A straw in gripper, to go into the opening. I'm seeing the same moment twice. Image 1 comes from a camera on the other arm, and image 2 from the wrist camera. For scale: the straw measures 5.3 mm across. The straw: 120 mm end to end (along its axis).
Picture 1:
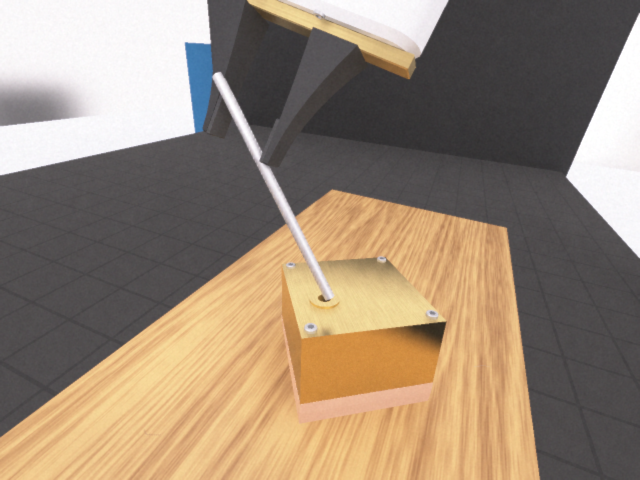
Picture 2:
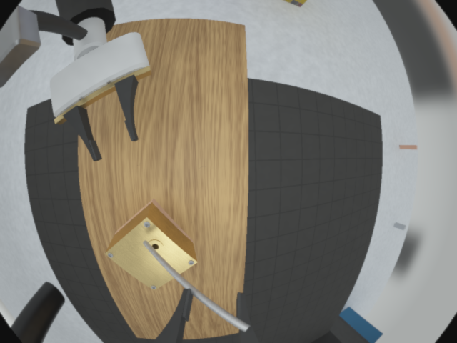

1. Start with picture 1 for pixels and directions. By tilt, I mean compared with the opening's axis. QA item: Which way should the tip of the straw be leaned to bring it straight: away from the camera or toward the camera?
The tip should be leaned 13.7° away from the camera.

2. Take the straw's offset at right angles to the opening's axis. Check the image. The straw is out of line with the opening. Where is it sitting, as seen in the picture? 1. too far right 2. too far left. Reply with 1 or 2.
1

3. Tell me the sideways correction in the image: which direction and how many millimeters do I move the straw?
Left, 2.8 mm

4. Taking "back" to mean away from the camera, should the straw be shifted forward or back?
back

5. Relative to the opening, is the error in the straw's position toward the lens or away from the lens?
Toward the lens

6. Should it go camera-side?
No.

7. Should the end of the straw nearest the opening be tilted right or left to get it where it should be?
left

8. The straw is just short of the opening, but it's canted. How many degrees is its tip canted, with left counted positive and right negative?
-29.2°

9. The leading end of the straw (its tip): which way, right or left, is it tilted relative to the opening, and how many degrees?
Right, 29.2°
